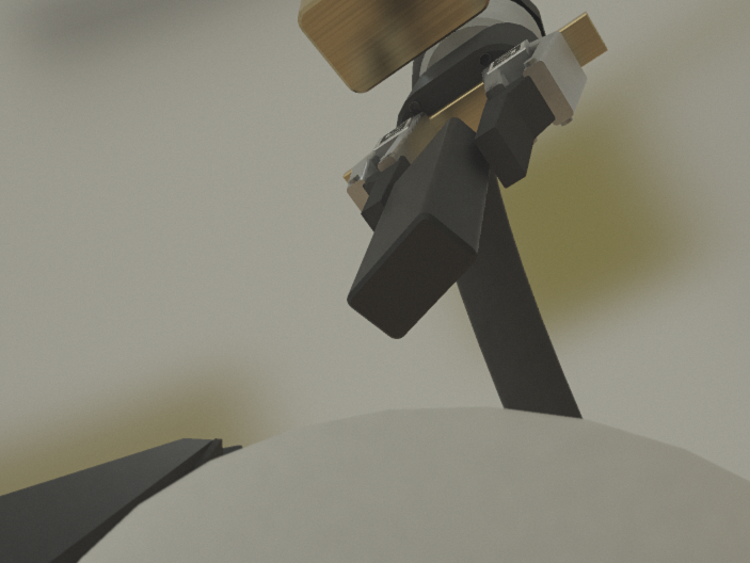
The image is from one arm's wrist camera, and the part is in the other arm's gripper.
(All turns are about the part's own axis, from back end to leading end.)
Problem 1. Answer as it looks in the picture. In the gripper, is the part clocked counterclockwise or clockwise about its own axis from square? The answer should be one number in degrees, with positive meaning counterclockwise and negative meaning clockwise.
+16.0
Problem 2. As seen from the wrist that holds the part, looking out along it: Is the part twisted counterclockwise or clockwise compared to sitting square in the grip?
clockwise
